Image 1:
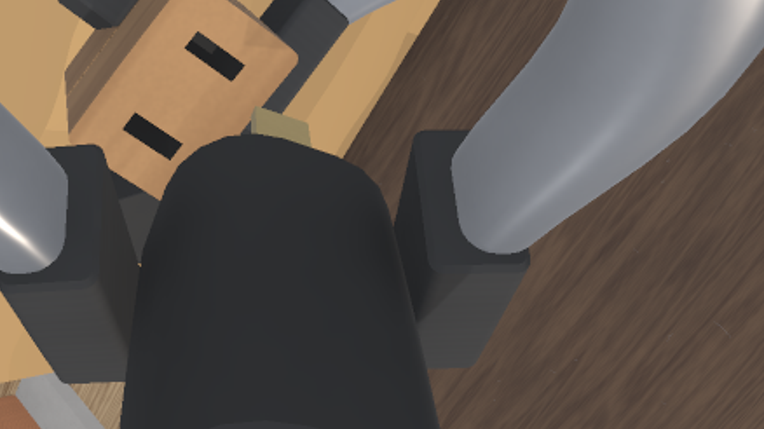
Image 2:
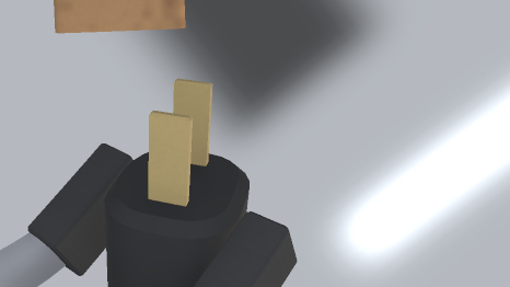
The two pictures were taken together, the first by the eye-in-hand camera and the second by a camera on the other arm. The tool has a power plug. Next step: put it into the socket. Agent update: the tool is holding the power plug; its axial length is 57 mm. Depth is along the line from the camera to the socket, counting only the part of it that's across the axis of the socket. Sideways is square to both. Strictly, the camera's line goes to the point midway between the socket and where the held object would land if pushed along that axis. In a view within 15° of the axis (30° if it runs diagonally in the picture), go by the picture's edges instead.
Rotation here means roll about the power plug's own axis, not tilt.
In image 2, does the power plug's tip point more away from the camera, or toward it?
toward
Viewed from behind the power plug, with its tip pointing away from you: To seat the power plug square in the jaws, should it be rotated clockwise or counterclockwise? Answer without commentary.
counterclockwise
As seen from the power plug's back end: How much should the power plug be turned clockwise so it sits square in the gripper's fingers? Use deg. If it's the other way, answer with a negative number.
-23
